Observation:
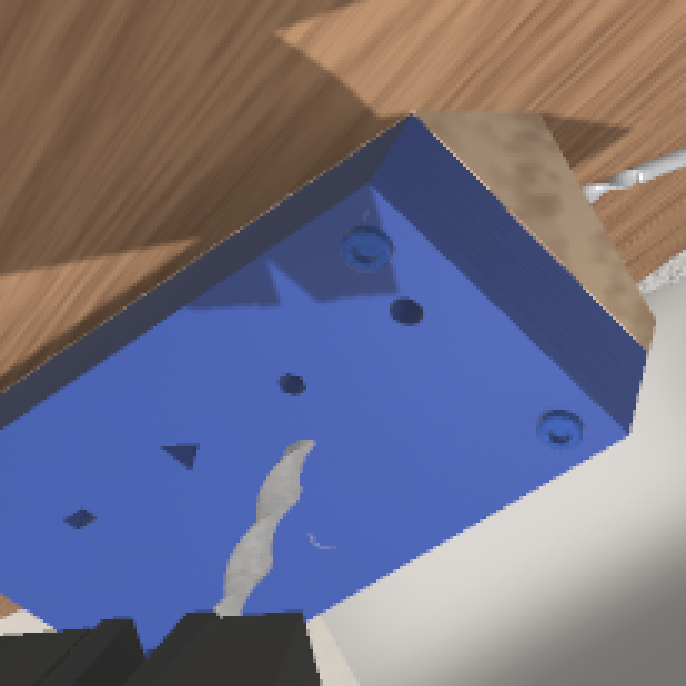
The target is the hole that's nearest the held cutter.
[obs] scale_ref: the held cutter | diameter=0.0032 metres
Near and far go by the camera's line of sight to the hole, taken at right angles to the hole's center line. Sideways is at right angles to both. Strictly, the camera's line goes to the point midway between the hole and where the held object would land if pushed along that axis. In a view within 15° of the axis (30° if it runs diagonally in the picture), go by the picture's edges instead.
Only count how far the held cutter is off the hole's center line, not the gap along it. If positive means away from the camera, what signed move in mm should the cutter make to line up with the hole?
+3.5 mm

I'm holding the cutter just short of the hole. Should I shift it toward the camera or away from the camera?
I should shift it away from the camera.

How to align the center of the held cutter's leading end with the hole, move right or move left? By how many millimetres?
right, 3.0 mm

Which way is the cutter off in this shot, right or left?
It's off to the left.

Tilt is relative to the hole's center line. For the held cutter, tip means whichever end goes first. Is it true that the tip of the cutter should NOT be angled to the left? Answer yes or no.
yes

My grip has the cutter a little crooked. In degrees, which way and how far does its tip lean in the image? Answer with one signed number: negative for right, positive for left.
4°
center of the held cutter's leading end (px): [299, 447]
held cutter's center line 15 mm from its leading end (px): [245, 576]
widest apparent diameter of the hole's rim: 35 px
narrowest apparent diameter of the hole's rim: 26 px
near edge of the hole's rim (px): [412, 300]
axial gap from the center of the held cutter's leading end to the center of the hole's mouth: 28.4 mm
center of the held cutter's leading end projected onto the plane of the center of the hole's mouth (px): [391, 277]
